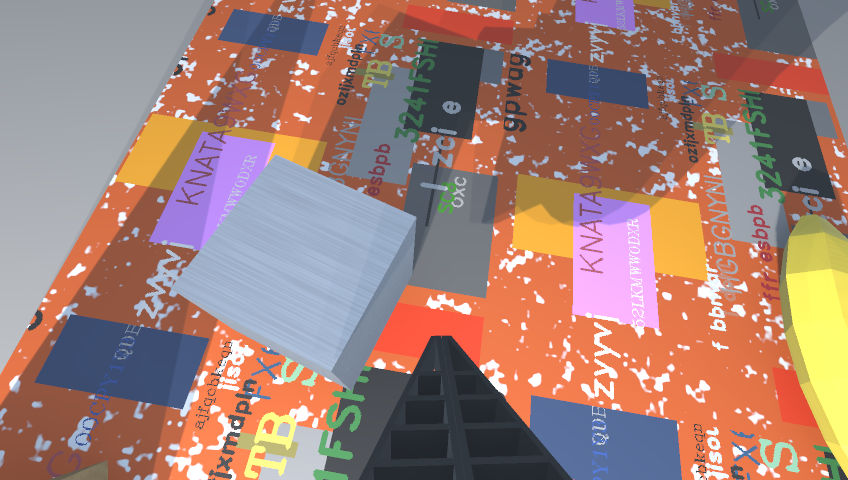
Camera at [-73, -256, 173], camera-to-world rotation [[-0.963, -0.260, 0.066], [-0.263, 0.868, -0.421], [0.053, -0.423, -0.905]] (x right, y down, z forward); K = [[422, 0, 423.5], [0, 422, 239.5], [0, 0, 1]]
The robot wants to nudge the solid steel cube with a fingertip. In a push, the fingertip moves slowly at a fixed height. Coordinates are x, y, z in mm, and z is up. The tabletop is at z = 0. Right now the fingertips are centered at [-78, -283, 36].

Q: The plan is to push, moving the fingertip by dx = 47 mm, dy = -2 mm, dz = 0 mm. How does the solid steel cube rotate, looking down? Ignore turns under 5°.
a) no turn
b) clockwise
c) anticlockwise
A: b

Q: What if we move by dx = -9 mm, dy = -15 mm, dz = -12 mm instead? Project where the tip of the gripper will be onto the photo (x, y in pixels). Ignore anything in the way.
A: [471, 324]

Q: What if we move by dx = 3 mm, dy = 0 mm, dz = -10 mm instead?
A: [428, 354]
